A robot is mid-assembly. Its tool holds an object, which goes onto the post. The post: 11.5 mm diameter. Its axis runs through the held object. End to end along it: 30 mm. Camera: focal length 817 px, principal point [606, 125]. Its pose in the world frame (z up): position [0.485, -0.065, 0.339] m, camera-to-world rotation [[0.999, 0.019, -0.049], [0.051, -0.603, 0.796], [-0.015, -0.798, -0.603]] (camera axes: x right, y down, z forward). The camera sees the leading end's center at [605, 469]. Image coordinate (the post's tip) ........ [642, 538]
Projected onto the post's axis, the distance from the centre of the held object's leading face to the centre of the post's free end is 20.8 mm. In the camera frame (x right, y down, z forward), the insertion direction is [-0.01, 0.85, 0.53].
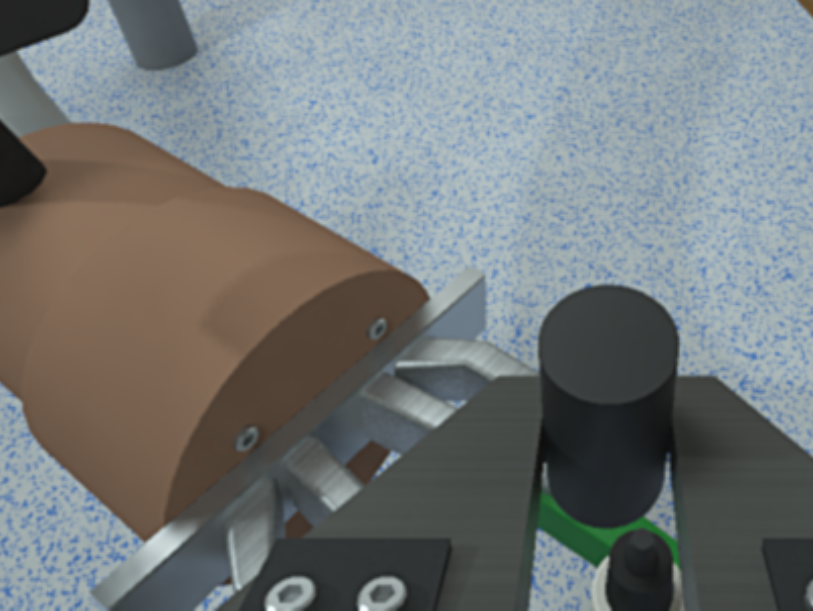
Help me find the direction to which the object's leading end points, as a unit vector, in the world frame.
[-0.03, 0.04, -1.00]
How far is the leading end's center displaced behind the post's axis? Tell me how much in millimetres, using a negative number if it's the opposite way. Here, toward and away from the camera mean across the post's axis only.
-3.0
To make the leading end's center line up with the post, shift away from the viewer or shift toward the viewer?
away
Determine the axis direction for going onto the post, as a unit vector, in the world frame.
[-0.02, -0.09, -1.00]
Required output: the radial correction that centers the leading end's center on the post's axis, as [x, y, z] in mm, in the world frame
[5.8, 3.0, -0.4]
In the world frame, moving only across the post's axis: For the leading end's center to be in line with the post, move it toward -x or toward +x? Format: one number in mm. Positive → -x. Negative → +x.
-5.8
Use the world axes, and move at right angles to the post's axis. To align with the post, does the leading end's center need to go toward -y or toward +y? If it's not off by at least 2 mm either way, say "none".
+y
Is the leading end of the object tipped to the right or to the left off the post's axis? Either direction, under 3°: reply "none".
none
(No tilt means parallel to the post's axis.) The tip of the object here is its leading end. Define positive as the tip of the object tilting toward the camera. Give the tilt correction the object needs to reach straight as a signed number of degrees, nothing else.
8
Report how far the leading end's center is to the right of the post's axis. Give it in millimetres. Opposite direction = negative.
-5.8
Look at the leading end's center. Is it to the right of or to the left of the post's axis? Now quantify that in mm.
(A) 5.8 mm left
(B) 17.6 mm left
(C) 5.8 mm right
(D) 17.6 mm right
A
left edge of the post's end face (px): [631, 537]
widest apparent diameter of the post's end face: 22 px
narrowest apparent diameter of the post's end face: 21 px
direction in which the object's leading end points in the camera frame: [-0.01, 0.77, 0.63]
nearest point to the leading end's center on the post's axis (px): [647, 453]
